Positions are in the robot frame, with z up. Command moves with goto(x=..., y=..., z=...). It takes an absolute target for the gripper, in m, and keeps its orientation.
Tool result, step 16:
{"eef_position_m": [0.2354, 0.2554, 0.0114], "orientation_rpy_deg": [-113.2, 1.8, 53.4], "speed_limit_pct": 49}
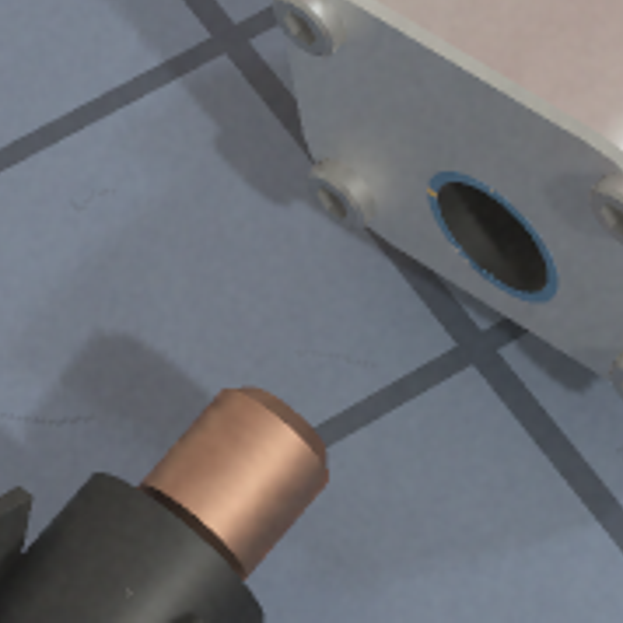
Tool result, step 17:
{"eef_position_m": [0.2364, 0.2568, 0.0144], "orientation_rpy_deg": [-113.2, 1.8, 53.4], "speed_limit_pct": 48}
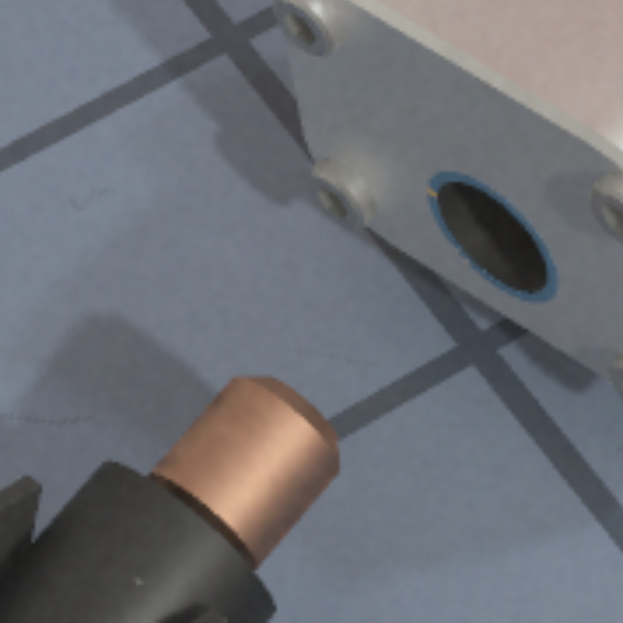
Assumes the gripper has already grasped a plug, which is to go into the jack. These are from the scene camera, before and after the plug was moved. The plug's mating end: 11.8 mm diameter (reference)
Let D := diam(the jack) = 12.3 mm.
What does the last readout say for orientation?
[-113.2, 1.8, 53.4]
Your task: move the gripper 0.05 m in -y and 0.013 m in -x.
goto(x=0.2234, y=0.2068, z=0.0144)
